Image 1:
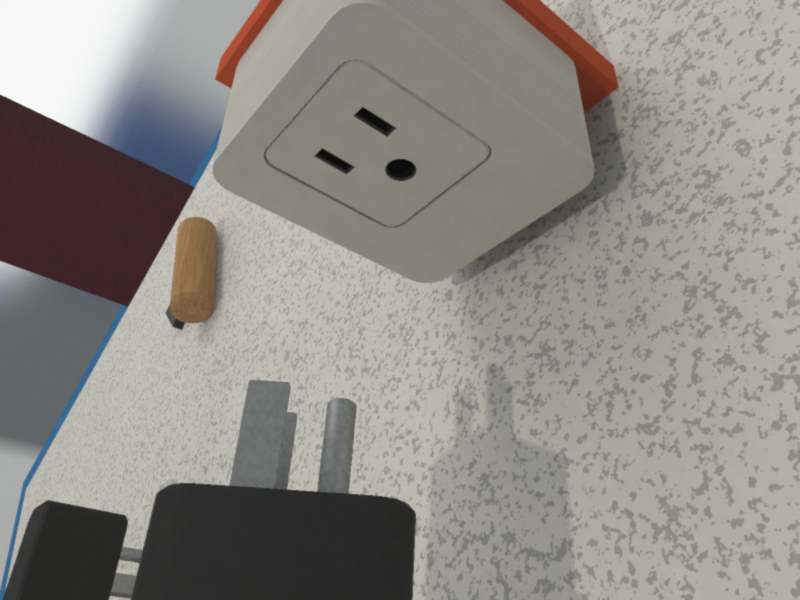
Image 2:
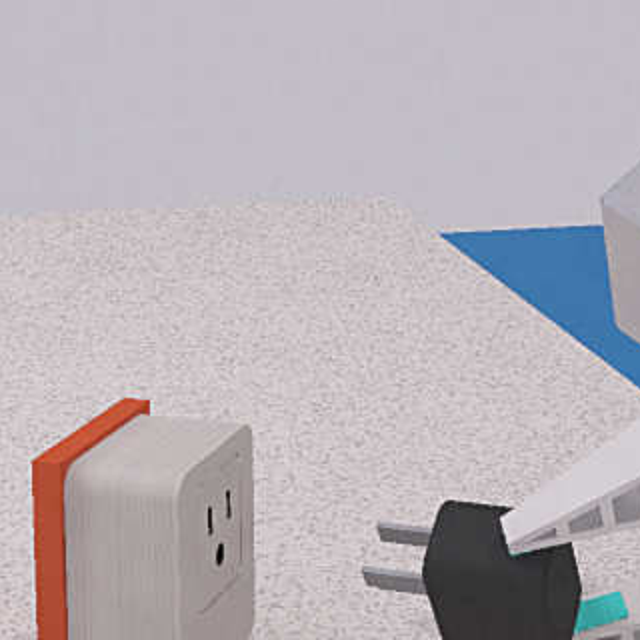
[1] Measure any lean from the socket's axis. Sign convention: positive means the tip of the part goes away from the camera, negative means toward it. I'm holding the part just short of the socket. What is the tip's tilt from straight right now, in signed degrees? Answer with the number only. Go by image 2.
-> 2.6
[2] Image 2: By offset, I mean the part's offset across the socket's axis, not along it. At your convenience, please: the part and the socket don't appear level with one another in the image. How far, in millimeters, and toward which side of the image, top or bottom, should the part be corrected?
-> Toward the top, 4.0 mm
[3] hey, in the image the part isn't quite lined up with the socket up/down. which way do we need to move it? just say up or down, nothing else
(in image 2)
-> up
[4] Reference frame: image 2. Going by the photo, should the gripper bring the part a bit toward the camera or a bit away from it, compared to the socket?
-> A bit away from the camera, 13.5 mm.
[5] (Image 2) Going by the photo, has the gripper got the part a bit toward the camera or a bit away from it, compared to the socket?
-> A bit toward the camera, 13.5 mm.
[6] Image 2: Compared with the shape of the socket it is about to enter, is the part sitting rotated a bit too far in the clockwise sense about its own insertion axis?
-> No
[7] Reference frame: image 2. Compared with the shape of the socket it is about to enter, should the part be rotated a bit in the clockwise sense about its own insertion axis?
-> Yes
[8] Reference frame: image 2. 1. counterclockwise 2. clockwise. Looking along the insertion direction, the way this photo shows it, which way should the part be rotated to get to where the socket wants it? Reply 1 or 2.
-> 2
